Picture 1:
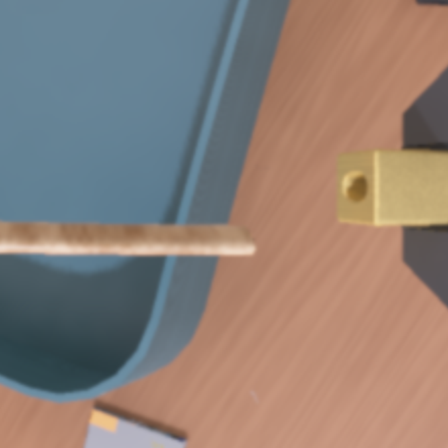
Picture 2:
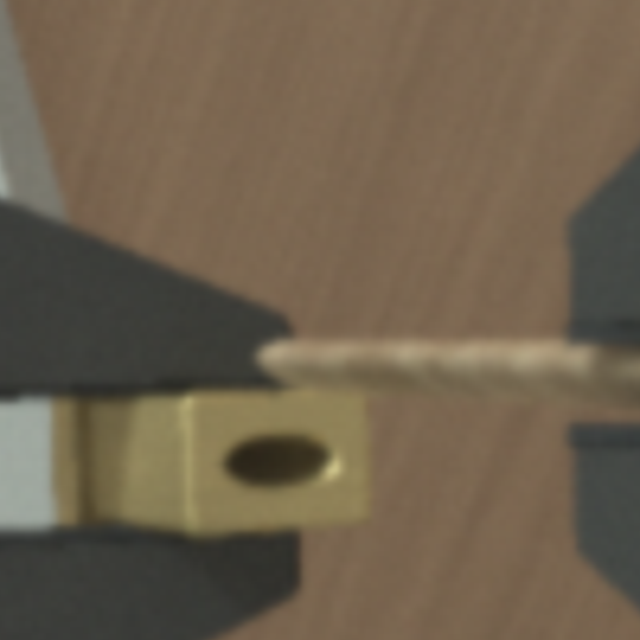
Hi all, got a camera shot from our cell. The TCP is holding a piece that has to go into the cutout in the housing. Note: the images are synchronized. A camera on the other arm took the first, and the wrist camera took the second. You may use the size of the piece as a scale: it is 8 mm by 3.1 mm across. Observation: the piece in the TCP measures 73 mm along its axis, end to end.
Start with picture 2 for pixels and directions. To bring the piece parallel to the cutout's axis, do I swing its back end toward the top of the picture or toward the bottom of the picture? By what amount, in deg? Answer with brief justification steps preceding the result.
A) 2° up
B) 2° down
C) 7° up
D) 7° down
Tip at (308, 368)
30 mm back along its center line: (497, 373)
If it were straight, that would be at (508, 359)
The difference has a component of 13.6 px toward the bottom of the picture
At about 16.93 px/mm, that's 13.6 / 16.93 = 0.8 mm
Its back end leans asin(0.8 / 30) = 2° that way, so its tip points toward the top of the picture
So: A

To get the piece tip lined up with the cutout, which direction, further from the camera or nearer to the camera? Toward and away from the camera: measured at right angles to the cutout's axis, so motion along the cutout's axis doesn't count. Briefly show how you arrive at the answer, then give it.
Picture 2: tip at (308, 368), cutout at (281, 461)
Picture 1: tip at (248, 239), cutout at (354, 187)
Let g be the gap along the axis, d the offset away from picture 2's camera, and s the offset downward in picture 2
s ≈ -6.9 mm
In picture 2 it looks 1.6 mm out along the axis: 0.38 g + 0.92 d + 0.04 s = 1.6
In picture 1 it looks 14.3 mm out along the axis: 0.93 g + 0.37 d - 0.02 s = 14.3
Solving: g = 17.3 mm, d = -5.1 mm
So: further

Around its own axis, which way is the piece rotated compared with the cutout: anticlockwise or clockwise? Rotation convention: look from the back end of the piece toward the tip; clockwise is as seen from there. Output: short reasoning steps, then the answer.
Across its tip, its midline runs from (304, 389) to (313, 347)
Matched to the cutout, that would run from (309, 390) to (308, 346)
So it's rolled about 15° clockwise
So: clockwise

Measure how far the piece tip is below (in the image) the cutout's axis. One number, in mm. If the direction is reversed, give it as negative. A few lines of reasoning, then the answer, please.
Tip at (308, 368), cutout at (281, 461)
Gap along the axis ≈ 17.3 mm
Pushed straight in, it lands at (220, 372)
Its miss has a component of 89.0 px toward the top of the picture
Scale that way ≈ 12.89 px/mm
Offset = 89.0 / 12.89 = 6.9 mm
So: -6.9
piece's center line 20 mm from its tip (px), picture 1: (99, 238)
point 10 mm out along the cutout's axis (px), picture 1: (289, 187)
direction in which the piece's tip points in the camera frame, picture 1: [0.94, 0.03, 0.33]
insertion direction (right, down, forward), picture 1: [0.95, 0.00, 0.30]
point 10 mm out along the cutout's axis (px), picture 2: (332, 463)
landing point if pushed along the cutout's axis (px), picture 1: (367, 237)

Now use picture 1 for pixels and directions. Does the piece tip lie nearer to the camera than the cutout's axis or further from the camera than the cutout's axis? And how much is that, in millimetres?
4.5 mm nearer
